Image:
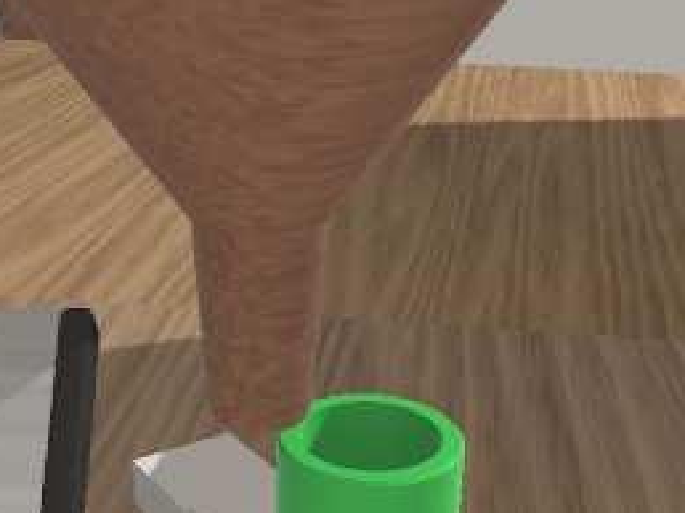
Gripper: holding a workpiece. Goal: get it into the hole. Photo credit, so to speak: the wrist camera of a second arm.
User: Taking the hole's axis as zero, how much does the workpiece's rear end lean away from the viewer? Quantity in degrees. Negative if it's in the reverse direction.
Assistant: -8

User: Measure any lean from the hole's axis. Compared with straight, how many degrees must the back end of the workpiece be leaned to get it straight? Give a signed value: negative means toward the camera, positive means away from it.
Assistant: +8°

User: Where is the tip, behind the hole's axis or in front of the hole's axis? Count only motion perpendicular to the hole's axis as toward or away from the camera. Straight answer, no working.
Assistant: in front

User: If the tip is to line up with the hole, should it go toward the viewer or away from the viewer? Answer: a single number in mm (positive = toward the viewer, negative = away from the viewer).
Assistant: -0.9

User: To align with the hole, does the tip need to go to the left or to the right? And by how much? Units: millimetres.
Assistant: right, 11.9 mm

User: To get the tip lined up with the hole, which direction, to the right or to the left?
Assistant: right
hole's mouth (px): (370, 434)
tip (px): (259, 404)
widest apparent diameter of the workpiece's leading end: 101 px
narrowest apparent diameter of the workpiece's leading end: 58 px
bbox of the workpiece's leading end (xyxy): [209, 376, 309, 434]
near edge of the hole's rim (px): (372, 471)
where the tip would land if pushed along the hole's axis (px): (259, 435)
